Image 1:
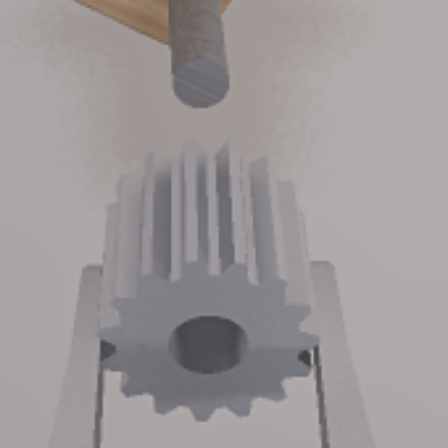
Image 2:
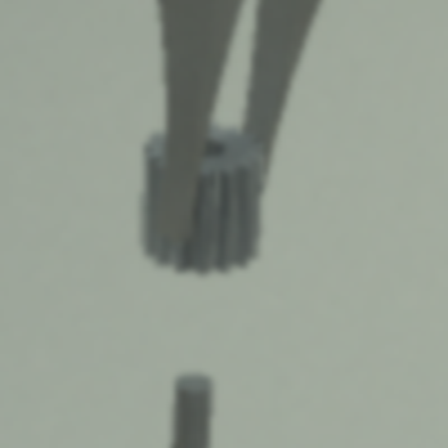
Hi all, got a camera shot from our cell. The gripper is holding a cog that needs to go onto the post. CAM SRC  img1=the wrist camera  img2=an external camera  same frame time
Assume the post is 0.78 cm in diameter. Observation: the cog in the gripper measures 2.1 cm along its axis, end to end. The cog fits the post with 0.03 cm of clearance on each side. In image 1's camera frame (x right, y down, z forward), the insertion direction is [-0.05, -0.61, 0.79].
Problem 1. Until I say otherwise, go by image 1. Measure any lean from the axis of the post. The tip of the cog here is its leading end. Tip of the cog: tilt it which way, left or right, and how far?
2° to the left
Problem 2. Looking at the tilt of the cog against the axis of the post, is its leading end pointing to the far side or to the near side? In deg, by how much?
0 degrees
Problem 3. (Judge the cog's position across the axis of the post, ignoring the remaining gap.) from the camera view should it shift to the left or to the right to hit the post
to the right
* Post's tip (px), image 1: (201, 84)
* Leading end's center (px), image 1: (205, 220)
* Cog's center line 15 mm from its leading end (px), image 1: (207, 307)
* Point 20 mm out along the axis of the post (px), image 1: (208, 170)
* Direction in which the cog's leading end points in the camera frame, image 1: [-0.02, -0.61, 0.79]
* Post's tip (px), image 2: (194, 382)
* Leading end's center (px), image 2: (200, 248)
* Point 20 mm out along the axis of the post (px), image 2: (199, 291)
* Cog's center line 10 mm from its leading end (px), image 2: (202, 200)
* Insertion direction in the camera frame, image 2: [-0.05, 0.80, 0.60]
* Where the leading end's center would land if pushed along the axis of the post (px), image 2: (192, 384)
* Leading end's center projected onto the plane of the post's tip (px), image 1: (194, 86)
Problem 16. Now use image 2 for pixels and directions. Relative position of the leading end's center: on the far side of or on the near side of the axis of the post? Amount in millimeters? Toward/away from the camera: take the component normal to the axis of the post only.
1 mm to the near side
